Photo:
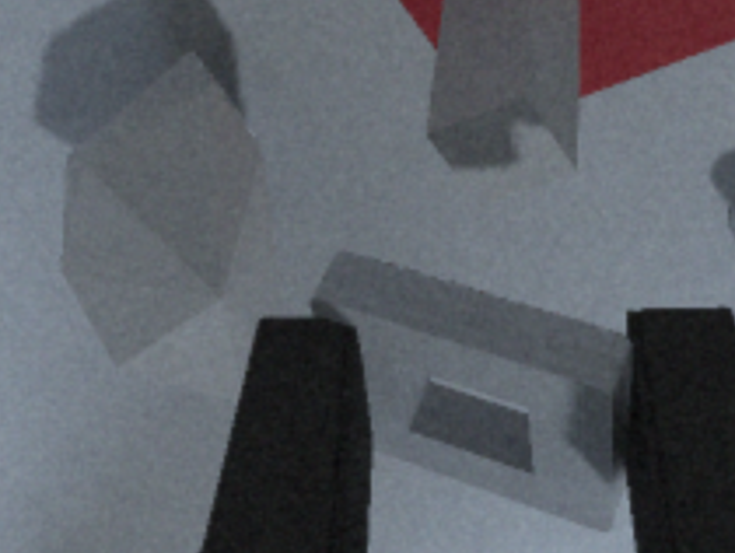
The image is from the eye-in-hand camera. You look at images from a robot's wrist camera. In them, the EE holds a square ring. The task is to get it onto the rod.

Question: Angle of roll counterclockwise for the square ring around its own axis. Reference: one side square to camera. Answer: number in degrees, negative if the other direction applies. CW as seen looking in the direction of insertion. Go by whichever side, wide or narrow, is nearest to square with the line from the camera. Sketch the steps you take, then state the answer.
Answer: Across its leading end, its midline runs from (354, 325) to (630, 414)
Square to the camera, that would run from (354, 307) to (625, 431)
So it's rolled about 15° counterclockwise
So: +15
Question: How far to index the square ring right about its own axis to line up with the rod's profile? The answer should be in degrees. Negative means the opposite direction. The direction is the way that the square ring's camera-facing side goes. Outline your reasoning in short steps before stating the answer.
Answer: Across its leading end, its midline runs from (354, 325) to (630, 414)
Matched to the rod, that would run from (377, 363) to (614, 373)
So it's rolled about 28° right
So: -28
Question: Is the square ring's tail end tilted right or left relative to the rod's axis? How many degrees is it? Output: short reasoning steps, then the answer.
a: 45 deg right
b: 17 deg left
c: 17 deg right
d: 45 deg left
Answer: Leading end at (487, 368)
10 mm back along its center line: (447, 460)
If it were straight, that would be at (480, 458)
The difference has a component of 33.0 px left
At about 11.27 px/mm, that's 33.0 / 11.27 = 2.9 mm
Its tail end leans asin(2.9 / 10) = 17° that way, so its leading end points right
So: b
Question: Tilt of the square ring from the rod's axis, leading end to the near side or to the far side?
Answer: Near side
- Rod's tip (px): (501, 153)
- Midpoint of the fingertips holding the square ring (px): (493, 378)
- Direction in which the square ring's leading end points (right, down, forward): [0.42, -0.72, 0.56]
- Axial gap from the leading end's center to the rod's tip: 29.6 mm
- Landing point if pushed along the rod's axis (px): (502, 153)
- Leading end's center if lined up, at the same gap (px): (486, 368)
